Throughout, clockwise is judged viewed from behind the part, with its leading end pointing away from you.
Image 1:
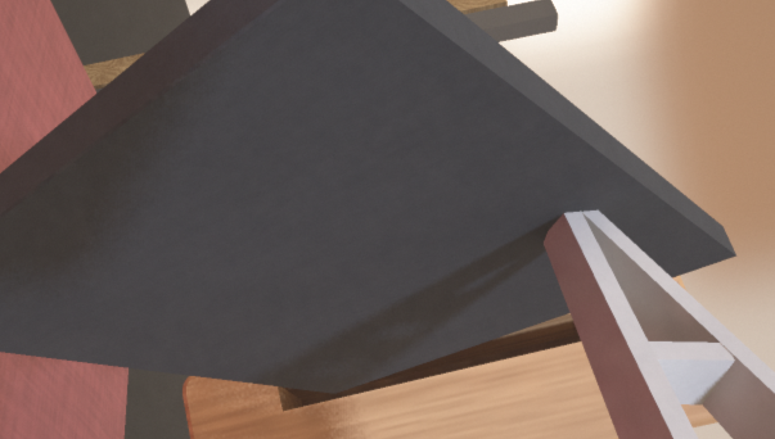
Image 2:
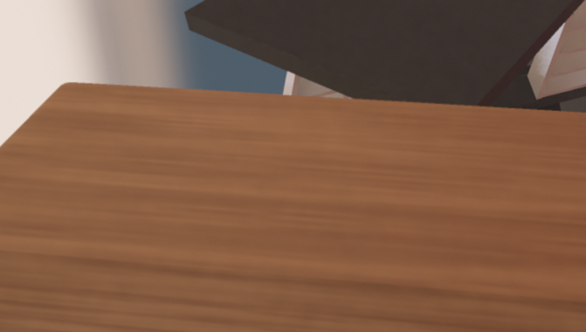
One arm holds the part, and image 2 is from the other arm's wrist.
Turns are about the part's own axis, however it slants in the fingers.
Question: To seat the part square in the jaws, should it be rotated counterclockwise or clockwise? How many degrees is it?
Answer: clockwise, 12.4 deg
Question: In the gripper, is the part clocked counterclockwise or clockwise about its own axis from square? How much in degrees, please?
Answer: counterclockwise, 12.4 deg
